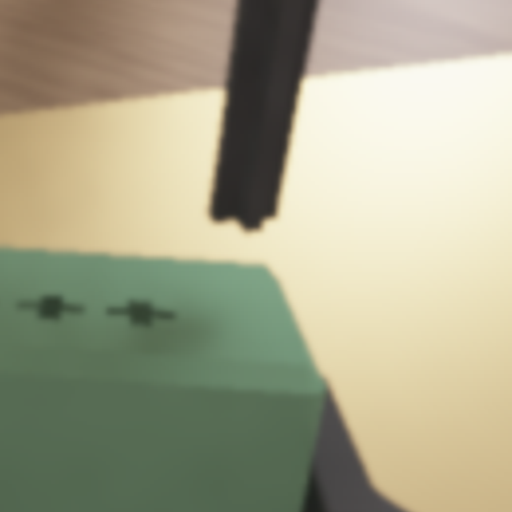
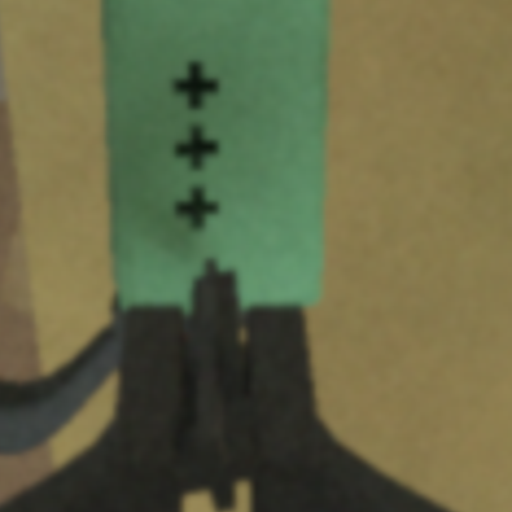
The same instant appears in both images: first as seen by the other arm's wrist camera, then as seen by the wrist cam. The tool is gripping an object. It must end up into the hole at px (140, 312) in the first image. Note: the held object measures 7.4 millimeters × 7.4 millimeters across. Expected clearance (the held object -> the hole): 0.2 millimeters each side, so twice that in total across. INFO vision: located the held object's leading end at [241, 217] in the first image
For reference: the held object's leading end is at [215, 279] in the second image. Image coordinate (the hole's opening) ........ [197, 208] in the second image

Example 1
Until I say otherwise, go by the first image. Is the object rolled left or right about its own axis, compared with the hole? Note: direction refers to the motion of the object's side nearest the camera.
right
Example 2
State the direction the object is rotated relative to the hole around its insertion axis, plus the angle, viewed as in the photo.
counterclockwise, 14.3°
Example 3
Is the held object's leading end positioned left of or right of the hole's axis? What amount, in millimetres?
10 mm right
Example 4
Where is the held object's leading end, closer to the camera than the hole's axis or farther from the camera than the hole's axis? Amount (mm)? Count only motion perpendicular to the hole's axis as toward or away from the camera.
2 mm farther
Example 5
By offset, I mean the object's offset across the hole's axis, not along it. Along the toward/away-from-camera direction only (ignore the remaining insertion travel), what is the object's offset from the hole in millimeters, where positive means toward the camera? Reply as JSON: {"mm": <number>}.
{"mm": -2}
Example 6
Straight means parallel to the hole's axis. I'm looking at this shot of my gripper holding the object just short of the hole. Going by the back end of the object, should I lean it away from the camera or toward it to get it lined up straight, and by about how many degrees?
Away from the camera, 9.7°
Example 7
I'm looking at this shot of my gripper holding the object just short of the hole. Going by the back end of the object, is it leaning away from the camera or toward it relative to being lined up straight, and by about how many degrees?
Toward the camera, 9.7°
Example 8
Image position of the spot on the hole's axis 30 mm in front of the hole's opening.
[167, 27]
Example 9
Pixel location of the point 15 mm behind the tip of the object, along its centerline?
[265, 77]
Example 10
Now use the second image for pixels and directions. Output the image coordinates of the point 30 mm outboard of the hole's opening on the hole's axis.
[228, 242]
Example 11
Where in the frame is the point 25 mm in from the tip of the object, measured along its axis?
[215, 318]
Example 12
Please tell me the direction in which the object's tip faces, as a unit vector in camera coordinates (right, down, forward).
[-0.01, -0.33, 0.94]
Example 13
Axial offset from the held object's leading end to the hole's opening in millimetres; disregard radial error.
11 mm
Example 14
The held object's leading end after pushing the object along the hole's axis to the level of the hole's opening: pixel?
[204, 264]
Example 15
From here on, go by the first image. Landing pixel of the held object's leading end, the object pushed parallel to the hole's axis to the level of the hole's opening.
[227, 314]
